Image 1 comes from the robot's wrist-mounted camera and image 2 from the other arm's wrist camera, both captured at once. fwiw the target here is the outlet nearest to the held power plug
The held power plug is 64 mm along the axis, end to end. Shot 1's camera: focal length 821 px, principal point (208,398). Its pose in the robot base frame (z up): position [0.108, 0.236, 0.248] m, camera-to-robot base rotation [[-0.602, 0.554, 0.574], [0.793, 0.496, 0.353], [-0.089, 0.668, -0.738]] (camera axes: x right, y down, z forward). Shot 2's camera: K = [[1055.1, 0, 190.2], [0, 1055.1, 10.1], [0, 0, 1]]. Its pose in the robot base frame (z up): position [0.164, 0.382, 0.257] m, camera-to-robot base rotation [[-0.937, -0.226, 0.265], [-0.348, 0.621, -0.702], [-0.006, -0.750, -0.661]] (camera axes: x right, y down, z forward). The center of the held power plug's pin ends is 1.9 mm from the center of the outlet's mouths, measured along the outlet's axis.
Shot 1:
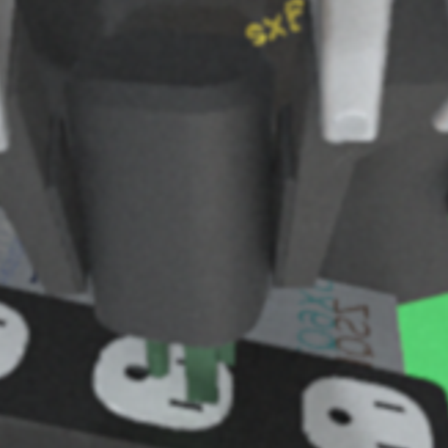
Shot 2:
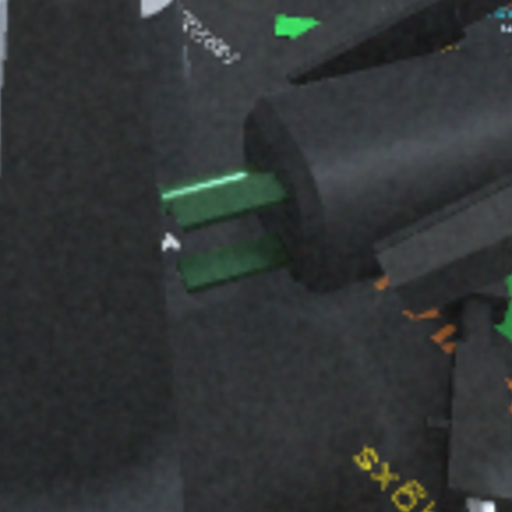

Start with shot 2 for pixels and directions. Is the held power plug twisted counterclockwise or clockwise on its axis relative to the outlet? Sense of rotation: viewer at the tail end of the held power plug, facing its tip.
clockwise
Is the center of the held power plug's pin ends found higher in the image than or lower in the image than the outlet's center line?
lower
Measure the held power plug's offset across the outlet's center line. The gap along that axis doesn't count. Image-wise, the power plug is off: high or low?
Low
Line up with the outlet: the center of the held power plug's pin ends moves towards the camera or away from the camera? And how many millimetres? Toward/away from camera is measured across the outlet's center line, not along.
2.9 mm away
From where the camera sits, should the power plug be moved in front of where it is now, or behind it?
behind
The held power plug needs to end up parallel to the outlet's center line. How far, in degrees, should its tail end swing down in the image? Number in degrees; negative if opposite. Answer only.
10
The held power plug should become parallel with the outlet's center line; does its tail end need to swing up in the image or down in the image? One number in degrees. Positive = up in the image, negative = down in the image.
-10
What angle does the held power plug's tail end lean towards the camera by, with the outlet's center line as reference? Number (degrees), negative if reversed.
-8
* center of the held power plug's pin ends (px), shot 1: (186,377)
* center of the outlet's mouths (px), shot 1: (164,378)
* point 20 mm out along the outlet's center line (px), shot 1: (182,300)
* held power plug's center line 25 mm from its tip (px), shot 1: (181,273)
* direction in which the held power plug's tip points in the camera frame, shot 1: [0.02, 0.74, 0.67]
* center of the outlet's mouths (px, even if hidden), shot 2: (155,205)
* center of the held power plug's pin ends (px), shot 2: (168,225)
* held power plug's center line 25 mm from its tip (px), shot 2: (317,185)
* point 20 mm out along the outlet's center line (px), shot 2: (280,196)
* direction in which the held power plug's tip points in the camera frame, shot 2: [-0.95, 0.21, -0.23]
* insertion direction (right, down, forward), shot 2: [-1.00, 0.06, -0.06]
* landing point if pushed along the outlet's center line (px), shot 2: (156,226)
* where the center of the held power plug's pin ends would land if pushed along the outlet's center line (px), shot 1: (185,384)
